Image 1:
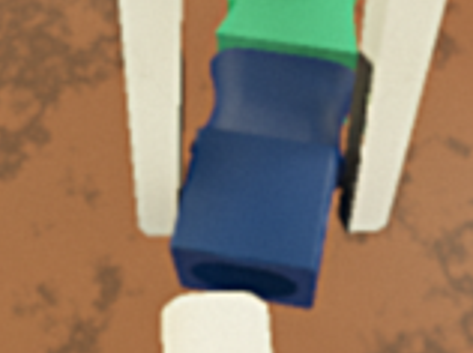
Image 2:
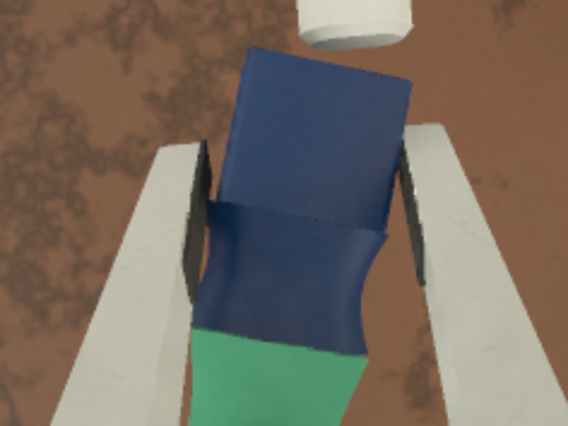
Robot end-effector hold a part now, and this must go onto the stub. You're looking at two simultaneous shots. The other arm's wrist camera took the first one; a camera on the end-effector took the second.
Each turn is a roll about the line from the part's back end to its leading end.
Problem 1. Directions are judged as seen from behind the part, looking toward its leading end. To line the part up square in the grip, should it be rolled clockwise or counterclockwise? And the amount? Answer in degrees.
Counterclockwise, 9 deg
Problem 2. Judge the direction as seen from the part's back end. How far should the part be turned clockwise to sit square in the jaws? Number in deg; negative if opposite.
-9
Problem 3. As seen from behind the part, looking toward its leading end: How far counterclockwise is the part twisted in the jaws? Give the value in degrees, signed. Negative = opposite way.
-9
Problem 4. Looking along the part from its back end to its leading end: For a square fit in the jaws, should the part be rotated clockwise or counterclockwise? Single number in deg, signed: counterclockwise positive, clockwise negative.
9
